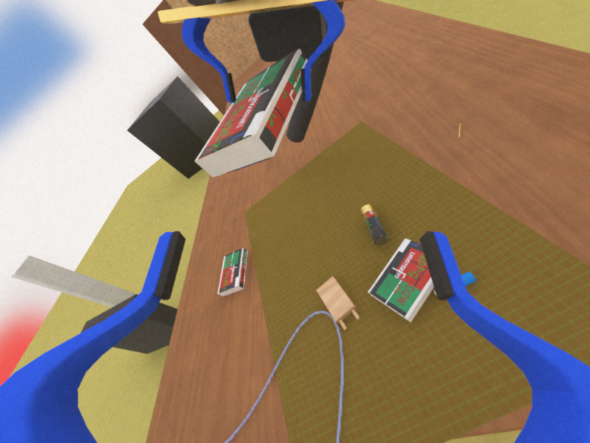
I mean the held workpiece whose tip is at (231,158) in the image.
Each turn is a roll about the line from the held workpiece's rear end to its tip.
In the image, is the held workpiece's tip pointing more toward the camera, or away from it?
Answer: toward
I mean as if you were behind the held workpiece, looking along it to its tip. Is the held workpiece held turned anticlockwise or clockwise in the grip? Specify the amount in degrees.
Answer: 25° clockwise
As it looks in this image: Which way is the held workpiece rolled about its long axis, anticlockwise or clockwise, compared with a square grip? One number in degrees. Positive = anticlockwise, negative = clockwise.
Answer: +25
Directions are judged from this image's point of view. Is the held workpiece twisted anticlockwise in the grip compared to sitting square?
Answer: yes
